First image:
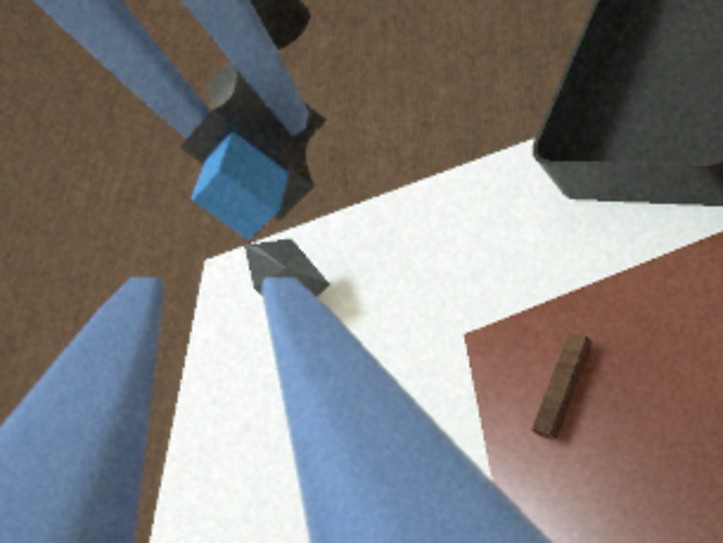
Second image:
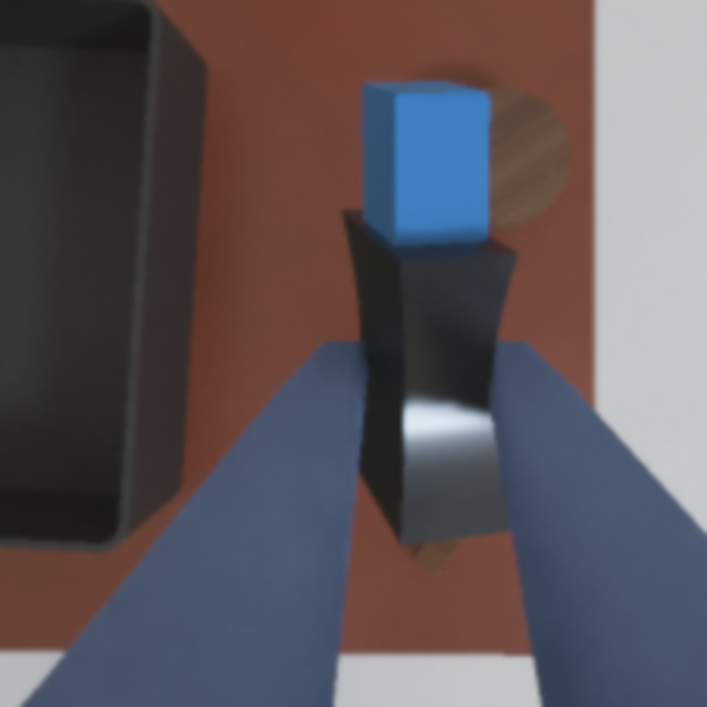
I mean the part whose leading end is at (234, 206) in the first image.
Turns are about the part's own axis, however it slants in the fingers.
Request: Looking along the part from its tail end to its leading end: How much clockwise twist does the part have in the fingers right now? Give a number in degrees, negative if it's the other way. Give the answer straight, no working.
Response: 15

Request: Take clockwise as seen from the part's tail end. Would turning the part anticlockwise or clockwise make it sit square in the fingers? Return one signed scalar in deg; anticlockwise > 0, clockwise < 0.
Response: 15
